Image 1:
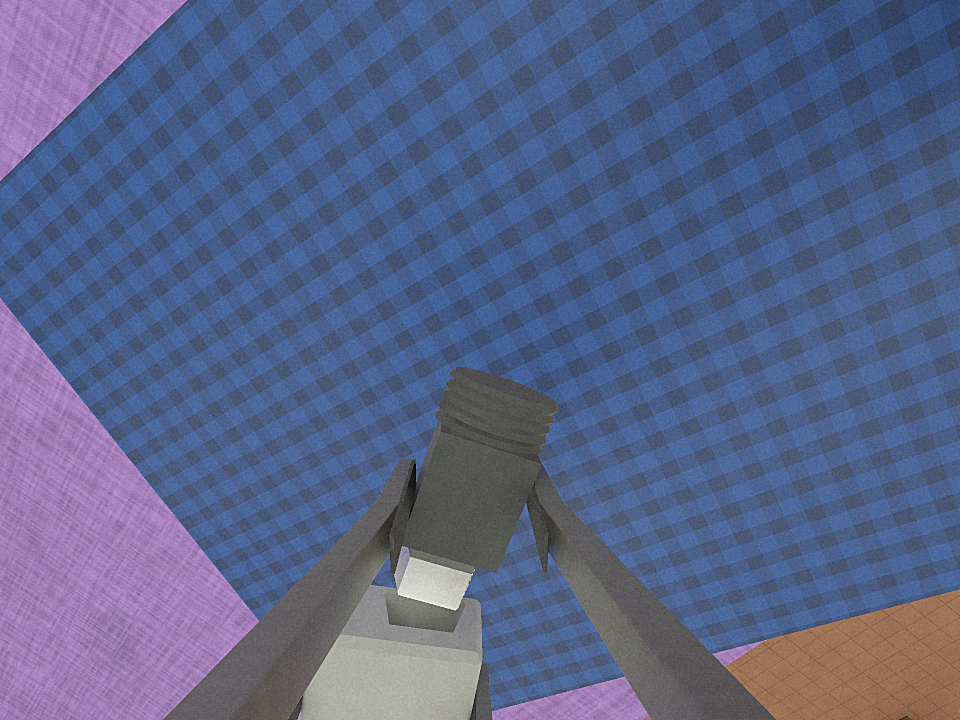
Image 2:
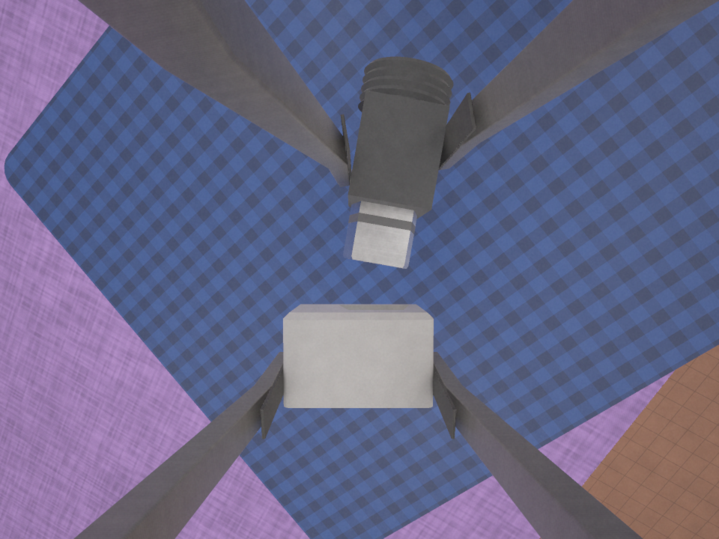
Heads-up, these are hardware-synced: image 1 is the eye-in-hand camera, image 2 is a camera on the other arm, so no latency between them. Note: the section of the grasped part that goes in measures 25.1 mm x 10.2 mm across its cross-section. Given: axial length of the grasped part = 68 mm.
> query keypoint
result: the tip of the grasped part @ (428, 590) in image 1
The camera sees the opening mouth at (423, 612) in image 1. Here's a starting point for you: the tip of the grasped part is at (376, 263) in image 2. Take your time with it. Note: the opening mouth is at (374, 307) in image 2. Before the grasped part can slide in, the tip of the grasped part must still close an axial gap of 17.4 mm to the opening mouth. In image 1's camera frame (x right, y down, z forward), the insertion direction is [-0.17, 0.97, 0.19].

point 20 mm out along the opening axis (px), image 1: (432, 560)
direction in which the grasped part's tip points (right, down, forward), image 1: [-0.34, 0.92, 0.18]
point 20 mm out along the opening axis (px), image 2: (374, 256)
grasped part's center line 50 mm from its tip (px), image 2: (400, 125)
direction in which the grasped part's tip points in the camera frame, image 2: [-0.17, 0.99, 0.02]
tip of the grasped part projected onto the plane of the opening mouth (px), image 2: (376, 311)
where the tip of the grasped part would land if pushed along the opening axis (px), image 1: (419, 638)
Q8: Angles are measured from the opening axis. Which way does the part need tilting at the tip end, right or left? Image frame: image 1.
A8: Right
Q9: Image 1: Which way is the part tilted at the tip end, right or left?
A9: Left
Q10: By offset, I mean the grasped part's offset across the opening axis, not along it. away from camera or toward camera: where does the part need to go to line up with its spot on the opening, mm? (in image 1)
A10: away from camera, 10 mm
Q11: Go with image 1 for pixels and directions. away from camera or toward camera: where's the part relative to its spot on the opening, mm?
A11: toward camera, 10 mm
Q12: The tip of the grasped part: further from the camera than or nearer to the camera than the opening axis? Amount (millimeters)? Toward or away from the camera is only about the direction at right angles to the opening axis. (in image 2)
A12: nearer, 10 mm
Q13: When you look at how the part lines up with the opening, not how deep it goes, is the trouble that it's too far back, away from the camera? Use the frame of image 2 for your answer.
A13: No
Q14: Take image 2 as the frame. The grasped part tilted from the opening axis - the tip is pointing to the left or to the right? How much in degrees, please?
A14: left, 10 degrees
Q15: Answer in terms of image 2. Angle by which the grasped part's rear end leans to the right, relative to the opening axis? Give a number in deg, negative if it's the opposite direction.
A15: +10
